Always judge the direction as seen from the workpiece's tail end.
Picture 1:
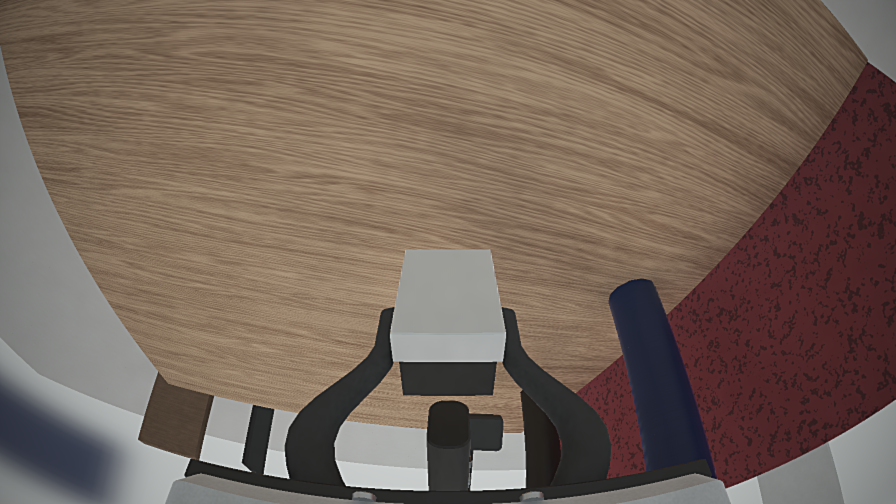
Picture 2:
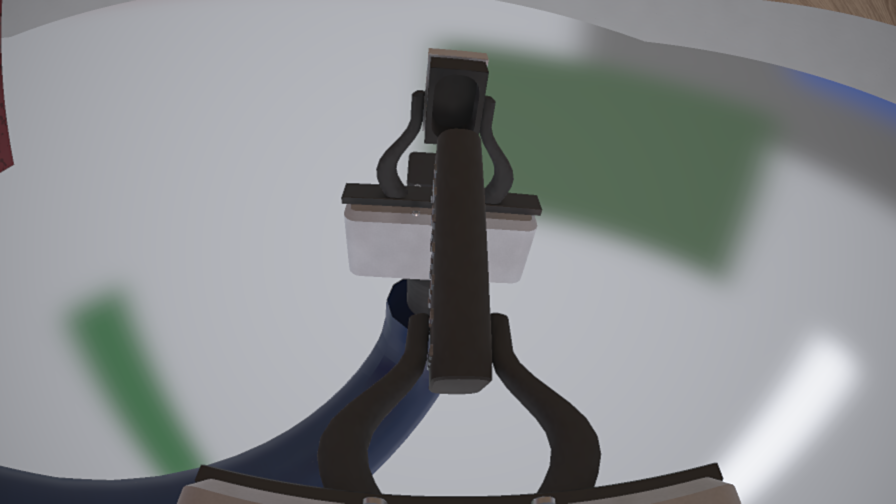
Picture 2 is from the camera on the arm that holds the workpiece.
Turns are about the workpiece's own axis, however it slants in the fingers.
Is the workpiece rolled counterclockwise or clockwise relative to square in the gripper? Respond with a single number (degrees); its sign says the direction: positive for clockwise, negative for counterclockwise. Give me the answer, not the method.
7
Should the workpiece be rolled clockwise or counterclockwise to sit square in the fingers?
counterclockwise
